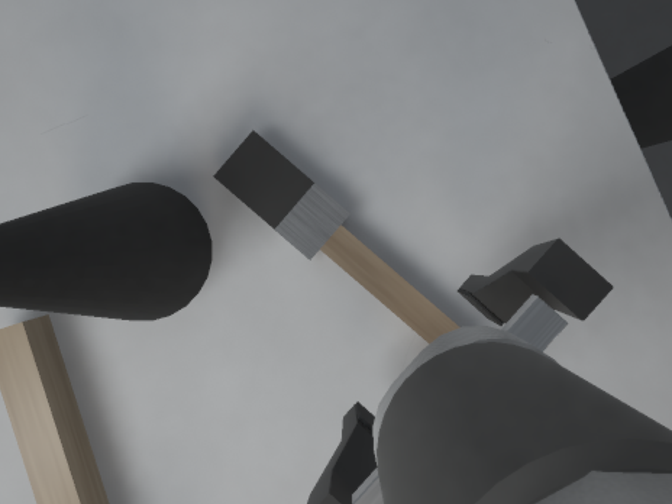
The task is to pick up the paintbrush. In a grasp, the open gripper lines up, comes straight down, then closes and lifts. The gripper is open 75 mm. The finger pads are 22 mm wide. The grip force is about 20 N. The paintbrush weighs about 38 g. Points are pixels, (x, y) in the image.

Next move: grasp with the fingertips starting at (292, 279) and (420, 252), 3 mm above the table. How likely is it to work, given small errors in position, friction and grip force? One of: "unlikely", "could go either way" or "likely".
likely
